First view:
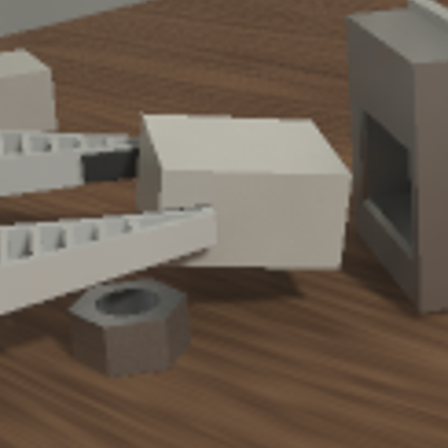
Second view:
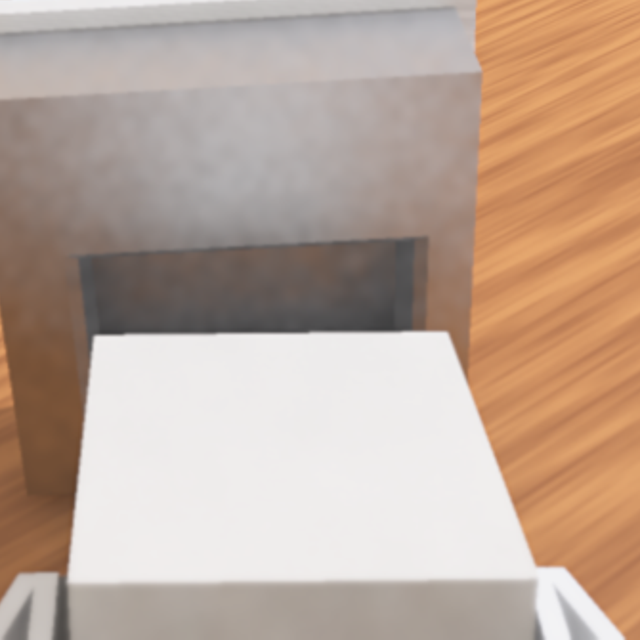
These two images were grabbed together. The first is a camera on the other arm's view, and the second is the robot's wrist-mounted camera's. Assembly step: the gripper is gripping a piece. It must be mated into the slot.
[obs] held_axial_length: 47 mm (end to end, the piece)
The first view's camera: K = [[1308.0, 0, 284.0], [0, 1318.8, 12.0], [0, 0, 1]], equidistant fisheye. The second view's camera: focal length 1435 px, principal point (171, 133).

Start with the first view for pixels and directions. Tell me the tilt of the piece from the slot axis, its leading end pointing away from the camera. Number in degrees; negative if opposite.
3.4

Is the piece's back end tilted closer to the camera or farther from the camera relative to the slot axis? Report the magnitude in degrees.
3.4° closer

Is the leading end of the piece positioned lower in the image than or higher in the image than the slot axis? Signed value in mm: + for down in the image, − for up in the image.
1.2

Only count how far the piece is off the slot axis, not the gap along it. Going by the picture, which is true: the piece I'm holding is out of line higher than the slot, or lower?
lower

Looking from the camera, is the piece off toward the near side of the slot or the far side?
Near side

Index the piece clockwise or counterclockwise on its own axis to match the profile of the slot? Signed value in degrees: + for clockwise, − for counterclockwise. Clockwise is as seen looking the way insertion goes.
-2.9
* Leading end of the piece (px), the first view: (324, 191)
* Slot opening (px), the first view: (384, 178)
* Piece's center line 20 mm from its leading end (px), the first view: (250, 189)
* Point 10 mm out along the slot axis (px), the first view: (348, 183)
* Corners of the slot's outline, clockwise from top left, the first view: (360, 110), (407, 155), (410, 253), (363, 198)
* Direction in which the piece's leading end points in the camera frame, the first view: [0.97, 0.06, 0.23]
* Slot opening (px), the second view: (249, 336)
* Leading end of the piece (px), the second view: (269, 422)
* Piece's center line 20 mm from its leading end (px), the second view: (280, 519)
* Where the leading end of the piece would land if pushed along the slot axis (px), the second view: (262, 340)
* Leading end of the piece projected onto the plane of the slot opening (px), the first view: (386, 183)
